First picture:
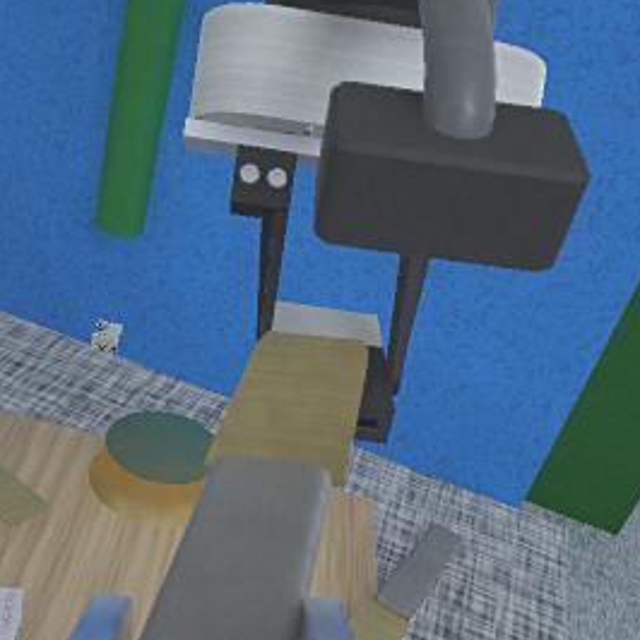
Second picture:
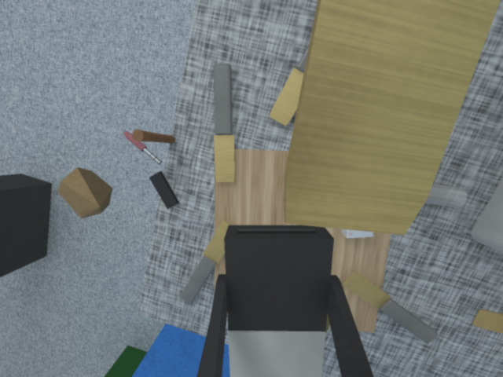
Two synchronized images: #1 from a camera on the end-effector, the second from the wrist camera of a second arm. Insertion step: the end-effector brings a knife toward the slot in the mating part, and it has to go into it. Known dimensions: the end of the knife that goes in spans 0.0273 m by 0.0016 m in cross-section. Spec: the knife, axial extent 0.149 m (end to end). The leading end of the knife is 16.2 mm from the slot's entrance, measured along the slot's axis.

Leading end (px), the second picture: [346, 228]
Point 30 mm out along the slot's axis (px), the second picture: [278, 148]
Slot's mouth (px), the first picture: [326, 418]
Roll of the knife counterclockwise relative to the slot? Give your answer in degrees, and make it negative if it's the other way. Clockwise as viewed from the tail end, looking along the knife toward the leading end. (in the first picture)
7
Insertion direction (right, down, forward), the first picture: [0.03, -0.52, 0.85]
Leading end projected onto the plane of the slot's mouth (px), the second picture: [338, 301]
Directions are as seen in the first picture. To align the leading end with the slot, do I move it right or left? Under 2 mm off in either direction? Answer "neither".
neither
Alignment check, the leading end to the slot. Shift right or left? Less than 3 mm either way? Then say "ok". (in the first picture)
ok
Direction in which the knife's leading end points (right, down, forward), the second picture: [-0.15, 0.96, 0.23]
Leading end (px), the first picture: [316, 336]
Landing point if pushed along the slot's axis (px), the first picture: [315, 309]
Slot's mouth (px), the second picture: [277, 231]
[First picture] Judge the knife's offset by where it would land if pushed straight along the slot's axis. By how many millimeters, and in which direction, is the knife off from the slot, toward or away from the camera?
34.6 mm toward the camera
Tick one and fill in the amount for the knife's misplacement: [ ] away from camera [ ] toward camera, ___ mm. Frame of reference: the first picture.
Toward camera, 34.6 mm
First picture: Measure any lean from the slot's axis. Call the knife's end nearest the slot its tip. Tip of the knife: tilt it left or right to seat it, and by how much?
Left by 9°
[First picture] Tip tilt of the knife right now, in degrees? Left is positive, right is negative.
-9°
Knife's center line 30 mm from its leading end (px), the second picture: [396, 51]
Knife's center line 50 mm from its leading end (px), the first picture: [284, 439]
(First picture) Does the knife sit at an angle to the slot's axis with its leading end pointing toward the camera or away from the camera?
Away
